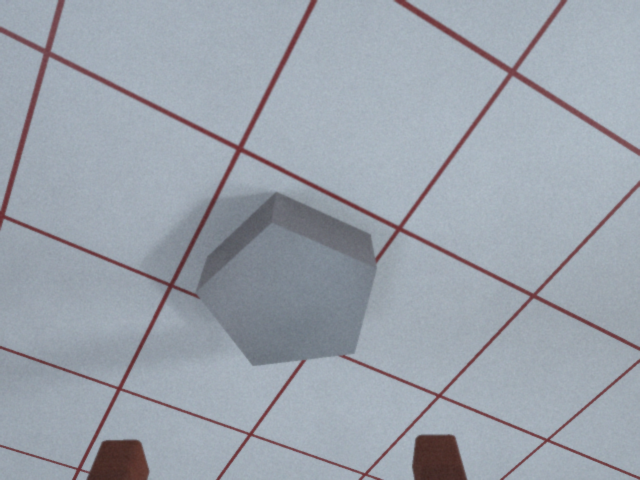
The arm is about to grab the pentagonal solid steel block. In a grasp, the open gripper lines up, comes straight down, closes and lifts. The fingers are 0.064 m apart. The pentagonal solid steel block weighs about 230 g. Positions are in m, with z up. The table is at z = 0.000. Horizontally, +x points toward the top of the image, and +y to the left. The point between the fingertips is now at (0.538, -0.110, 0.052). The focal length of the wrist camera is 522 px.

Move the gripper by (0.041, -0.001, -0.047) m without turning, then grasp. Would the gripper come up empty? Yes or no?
Yes

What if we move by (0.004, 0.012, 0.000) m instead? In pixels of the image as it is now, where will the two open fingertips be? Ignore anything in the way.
(93, 446) and (364, 442)

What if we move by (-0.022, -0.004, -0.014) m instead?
(187, 460) and (412, 456)
